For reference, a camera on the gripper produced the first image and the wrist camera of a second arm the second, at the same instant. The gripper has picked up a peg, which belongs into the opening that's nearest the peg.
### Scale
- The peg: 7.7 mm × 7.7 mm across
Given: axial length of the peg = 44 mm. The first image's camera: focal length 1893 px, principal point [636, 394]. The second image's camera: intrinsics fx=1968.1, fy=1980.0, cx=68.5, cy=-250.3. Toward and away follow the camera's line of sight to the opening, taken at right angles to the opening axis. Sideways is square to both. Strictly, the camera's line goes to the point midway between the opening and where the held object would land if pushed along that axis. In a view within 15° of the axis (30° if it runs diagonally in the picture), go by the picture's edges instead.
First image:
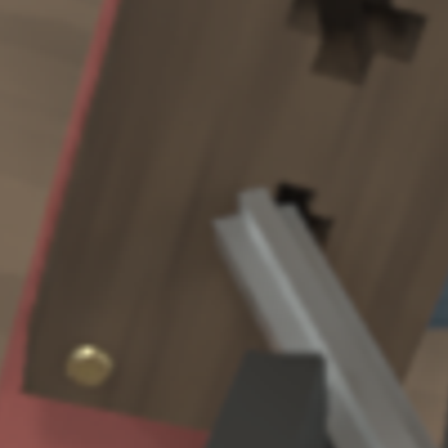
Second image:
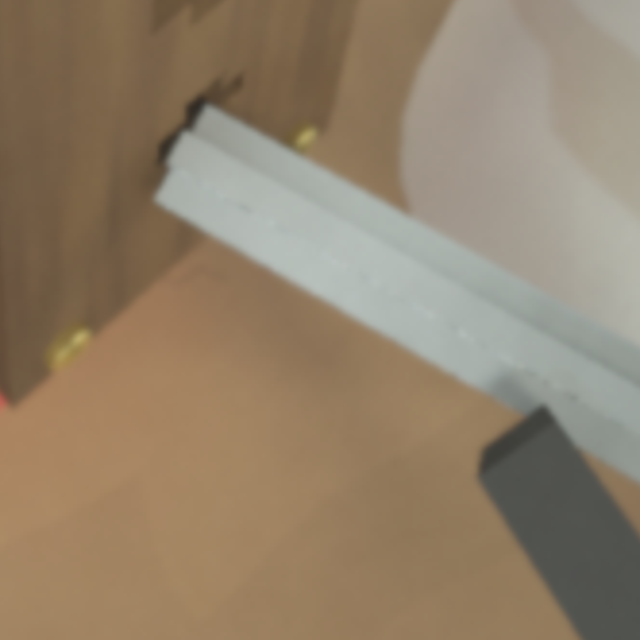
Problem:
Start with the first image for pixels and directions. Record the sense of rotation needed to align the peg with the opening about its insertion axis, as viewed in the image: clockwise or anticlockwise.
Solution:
clockwise

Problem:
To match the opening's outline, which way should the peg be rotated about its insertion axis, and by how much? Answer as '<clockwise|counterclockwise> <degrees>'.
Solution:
clockwise 20

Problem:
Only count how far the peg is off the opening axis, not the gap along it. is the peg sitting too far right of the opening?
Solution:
no

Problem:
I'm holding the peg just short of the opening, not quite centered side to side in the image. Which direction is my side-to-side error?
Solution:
Leftward.

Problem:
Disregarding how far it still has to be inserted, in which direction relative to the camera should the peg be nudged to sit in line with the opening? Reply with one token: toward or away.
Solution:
away

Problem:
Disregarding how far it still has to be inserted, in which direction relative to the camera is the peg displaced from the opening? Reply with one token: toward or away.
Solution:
toward

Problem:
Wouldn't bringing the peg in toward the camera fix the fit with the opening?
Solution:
No

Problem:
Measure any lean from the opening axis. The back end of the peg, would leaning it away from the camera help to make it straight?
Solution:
No

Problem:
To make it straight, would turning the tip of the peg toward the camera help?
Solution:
No

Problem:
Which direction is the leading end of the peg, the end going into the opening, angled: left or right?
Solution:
left

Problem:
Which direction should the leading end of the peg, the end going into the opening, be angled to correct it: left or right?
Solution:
right
